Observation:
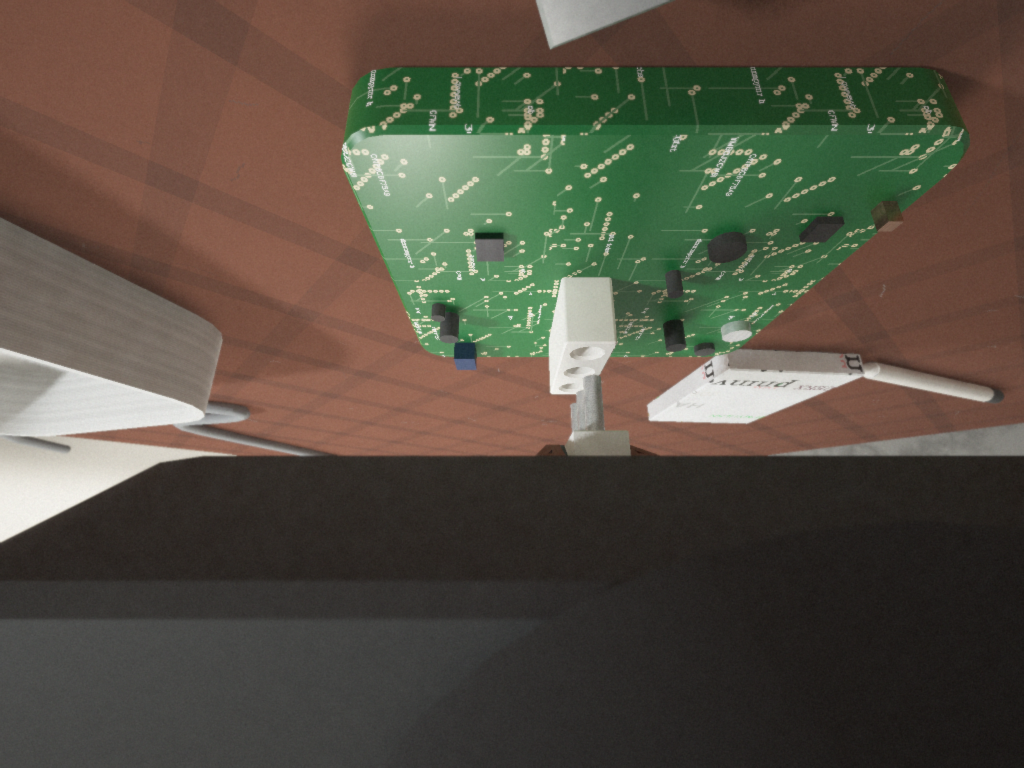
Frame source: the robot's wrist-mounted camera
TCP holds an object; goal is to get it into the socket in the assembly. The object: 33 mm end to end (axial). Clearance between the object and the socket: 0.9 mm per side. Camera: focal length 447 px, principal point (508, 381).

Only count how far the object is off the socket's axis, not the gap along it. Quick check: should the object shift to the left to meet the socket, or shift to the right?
It should shift to the left.
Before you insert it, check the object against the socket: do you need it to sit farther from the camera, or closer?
Closer
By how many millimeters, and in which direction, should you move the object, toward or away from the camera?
16.2 mm toward the camera
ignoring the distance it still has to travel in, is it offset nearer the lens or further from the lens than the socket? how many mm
further from the lens, 16.2 mm
